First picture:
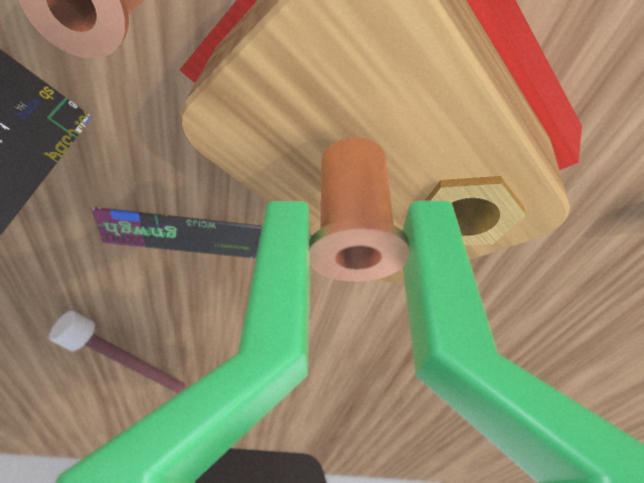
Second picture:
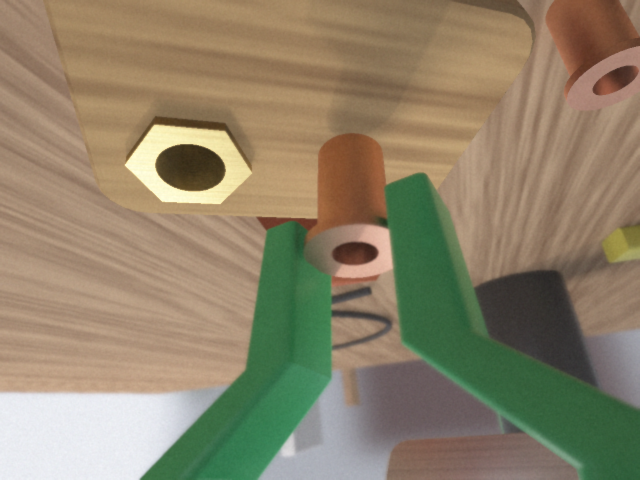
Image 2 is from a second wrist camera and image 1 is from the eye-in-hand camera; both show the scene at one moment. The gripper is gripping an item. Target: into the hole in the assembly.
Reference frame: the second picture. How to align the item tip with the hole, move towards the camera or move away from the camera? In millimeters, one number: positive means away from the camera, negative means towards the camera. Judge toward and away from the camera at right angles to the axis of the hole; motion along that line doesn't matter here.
1.8
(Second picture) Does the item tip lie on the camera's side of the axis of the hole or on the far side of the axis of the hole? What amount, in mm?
1.8 mm to the camera's side
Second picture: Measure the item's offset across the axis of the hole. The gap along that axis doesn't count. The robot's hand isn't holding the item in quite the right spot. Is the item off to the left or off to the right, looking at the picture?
It's off to the right.
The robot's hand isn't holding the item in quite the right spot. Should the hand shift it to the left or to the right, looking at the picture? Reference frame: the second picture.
It should shift it to the left.
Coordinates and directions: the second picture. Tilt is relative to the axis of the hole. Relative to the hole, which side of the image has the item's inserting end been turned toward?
Right
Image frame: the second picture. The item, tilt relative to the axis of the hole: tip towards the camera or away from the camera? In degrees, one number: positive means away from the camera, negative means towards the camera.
-1
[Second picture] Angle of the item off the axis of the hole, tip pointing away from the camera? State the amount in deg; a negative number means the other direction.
-1
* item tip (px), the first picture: (353, 161)
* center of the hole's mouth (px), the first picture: (468, 217)
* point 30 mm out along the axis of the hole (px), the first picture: (480, 339)
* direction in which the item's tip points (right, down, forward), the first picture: [0.00, -0.84, 0.54]
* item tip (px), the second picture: (350, 157)
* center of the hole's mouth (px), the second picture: (191, 169)
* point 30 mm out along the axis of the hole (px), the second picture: (185, 305)
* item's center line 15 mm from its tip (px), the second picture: (353, 218)
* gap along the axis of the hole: 2.5 mm
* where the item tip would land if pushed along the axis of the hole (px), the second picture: (347, 149)
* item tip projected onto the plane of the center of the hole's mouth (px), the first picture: (354, 153)
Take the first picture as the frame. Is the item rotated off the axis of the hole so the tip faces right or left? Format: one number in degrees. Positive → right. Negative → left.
-7
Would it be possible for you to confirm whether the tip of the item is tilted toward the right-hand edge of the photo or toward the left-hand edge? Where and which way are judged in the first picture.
It is tilted toward the left-hand edge.
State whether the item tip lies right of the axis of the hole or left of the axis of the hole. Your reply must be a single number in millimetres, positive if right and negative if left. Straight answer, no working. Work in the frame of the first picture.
-24.3
